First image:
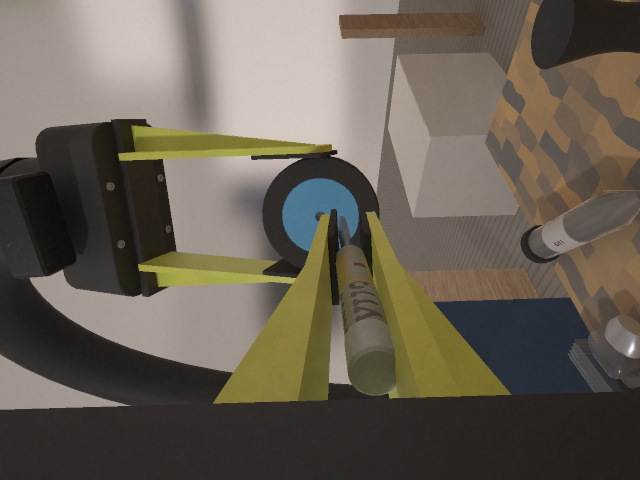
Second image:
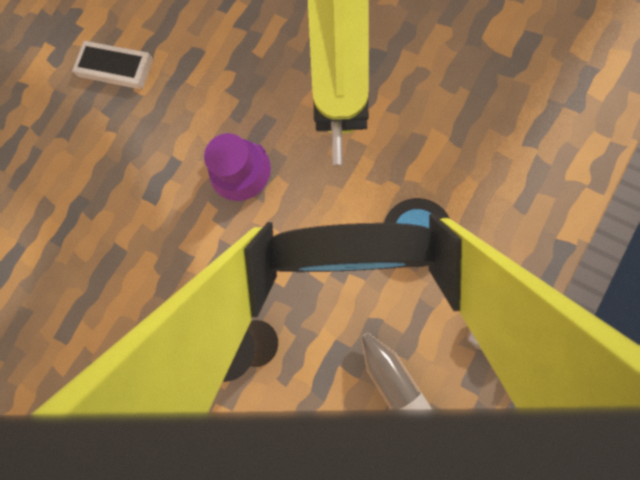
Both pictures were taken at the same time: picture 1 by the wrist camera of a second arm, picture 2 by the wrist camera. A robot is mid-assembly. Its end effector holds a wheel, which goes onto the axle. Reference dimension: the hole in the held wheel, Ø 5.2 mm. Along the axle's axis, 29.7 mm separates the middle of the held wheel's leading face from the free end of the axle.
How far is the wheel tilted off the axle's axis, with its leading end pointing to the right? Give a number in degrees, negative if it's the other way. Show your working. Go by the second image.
Leading end at [350, 235]
10 mm back along its center line: [351, 263]
If it were straight, that would be at [350, 263]
The difference has a component of 0.6 px to the right
At about 2.8 px/mm, that's 0.6 / 2.8 = 0.2 mm
Its back end leans asin(0.2 / 10) = 1° that way, so its leading end points to the left
Final answer: -1

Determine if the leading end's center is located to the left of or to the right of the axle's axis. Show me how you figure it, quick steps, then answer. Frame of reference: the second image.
Leading end at [350, 235], axle at [337, 166]
Gap along the axis ≈ 29.7 mm
Pushed straight on, it lands at [347, 157]
Its miss has a component of 10.6 px to the right
Scale that way ≈ 2.61 px/mm
Offset = 10.6 / 2.61 = 4.1 mm
Final answer: right

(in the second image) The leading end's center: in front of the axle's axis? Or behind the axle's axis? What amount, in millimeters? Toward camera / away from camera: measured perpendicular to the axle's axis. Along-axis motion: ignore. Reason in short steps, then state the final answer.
The second image: leading end at [350, 235], axle at [337, 166]
The first image: leading end at [320, 216], axle at [341, 220]
Let g be the gap along the axis, d the offset away from the second image's camera, and s the offset to the right in the second image
s ≈ 4.1 mm
In the second image it looks 25.0 mm out along the axis: 0.94 g + 0.34 d = 25.0
In the first image it looks -9.3 mm across the axis (right is positive): 0.99 d - 0.16 s = -9.3
Solving: g = 29.8 mm, d = -8.7 mm
Final answer: in front, 8.7 mm

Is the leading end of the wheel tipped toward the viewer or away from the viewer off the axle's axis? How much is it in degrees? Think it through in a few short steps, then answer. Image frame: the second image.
If it were straight, the wheel would be seen about 80° from end-on
It's seen about 83° from end-on
Its back end leans 83 - 80 = 3° away from the viewer, so its leading end points toward the viewer
Final answer: toward, 3°

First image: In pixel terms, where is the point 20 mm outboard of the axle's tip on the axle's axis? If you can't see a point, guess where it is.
[338, 211]

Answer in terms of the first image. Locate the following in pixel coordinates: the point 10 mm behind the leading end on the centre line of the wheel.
[321, 212]

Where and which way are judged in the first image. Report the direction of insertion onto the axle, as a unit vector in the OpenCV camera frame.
[0.00, 0.27, -0.96]

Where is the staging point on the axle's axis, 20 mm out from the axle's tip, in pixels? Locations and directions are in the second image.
[338, 215]

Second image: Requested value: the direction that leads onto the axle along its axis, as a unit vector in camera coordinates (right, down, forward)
[-0.02, -0.99, 0.17]

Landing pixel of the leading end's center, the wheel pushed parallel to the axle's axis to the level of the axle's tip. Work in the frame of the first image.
[320, 231]

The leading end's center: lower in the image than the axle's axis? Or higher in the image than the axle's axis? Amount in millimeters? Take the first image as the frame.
lower, 4.7 mm

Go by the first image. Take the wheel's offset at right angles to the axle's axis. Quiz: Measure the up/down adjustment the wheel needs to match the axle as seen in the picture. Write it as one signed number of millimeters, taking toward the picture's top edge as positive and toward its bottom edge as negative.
+4.7 mm
